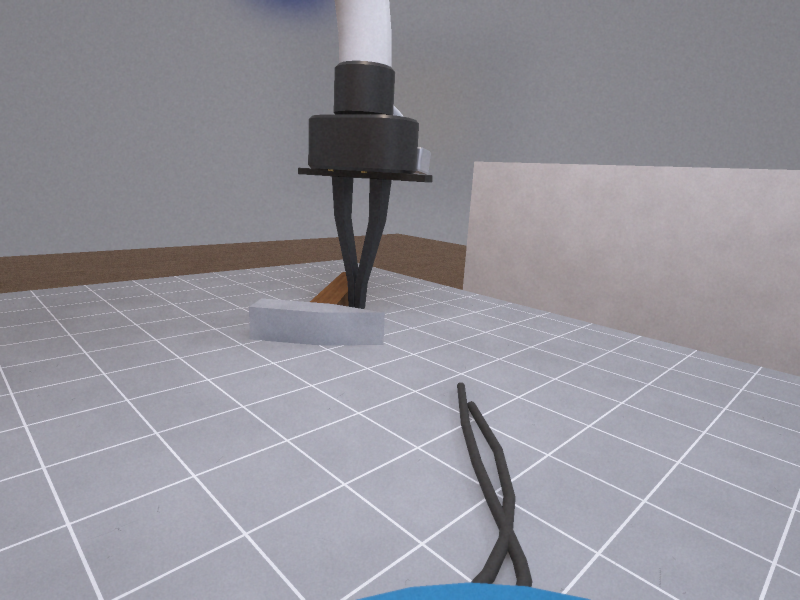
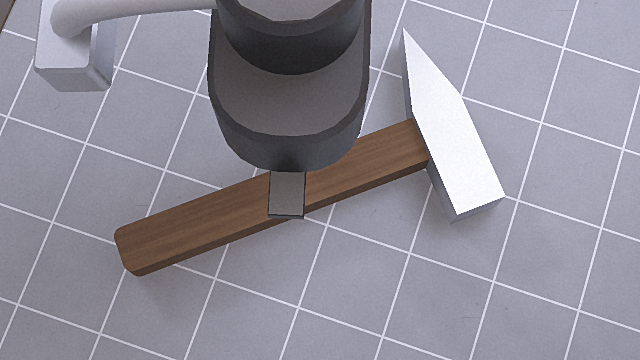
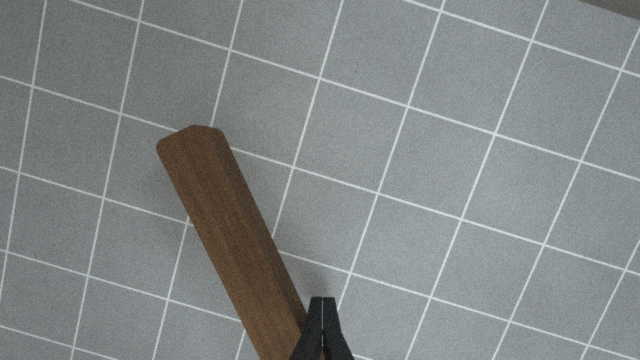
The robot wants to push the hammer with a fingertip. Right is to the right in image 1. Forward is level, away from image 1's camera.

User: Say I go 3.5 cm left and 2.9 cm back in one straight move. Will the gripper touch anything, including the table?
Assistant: Yes
